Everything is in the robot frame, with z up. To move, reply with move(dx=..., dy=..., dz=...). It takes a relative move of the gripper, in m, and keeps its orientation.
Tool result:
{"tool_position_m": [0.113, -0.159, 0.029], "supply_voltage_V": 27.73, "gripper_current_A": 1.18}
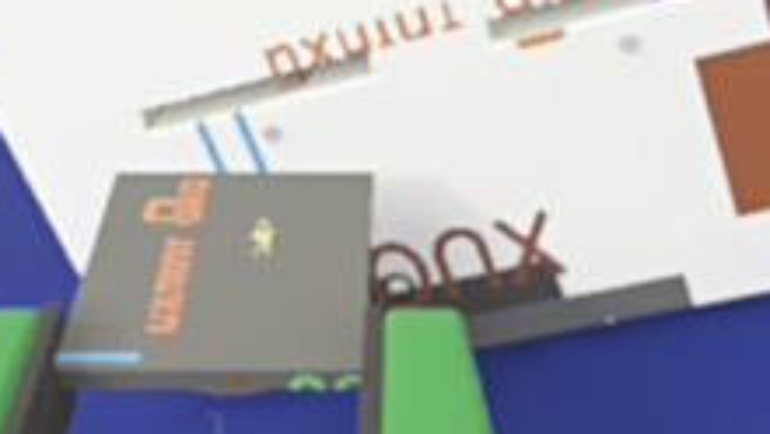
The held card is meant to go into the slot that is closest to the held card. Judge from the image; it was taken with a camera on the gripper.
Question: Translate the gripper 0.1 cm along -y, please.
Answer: move(dx=0.000, dy=-0.001, dz=0.000)
